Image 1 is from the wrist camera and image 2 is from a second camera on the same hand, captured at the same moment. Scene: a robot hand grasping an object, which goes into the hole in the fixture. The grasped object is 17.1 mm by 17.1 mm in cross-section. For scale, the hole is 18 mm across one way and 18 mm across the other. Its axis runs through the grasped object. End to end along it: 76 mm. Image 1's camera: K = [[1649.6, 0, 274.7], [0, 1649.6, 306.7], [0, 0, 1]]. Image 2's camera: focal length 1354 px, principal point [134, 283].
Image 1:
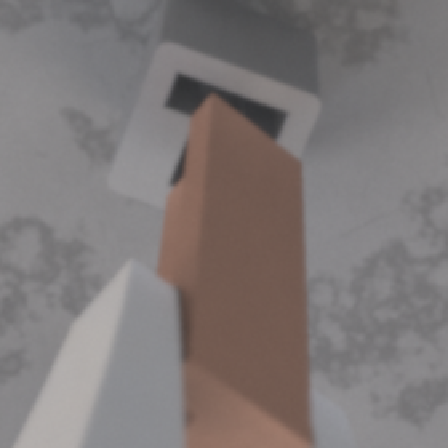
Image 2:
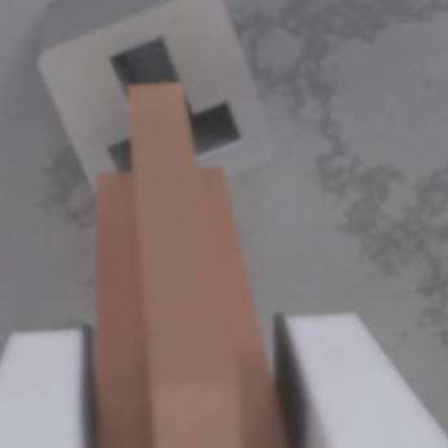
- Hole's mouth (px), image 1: [212, 144]
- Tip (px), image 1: [221, 168]
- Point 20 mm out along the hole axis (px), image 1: [207, 200]
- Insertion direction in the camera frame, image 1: [0.00, -0.49, 0.87]
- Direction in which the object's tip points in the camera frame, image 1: [0.00, -0.48, 0.88]
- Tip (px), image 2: [157, 145]
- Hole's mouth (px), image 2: [159, 106]
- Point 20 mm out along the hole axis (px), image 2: [165, 157]
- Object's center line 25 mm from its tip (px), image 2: [167, 222]
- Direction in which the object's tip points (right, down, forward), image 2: [-0.03, -0.45, 0.89]
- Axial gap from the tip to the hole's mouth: 10.9 mm
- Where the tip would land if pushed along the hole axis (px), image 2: [154, 118]
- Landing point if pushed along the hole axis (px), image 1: [223, 139]
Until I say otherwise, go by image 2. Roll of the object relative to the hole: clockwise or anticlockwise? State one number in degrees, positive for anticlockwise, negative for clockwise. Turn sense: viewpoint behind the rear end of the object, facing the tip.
-19
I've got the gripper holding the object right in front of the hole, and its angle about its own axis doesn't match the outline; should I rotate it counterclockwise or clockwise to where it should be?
Rotate it 19° counterclockwise.
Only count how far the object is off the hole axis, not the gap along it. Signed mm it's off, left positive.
0.8 mm
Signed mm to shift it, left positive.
-0.8 mm
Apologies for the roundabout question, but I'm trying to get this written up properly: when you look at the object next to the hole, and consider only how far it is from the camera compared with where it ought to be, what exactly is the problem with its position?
It's too far from the camera
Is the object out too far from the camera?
Yes
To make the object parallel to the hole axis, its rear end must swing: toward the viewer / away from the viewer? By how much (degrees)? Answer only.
1° toward
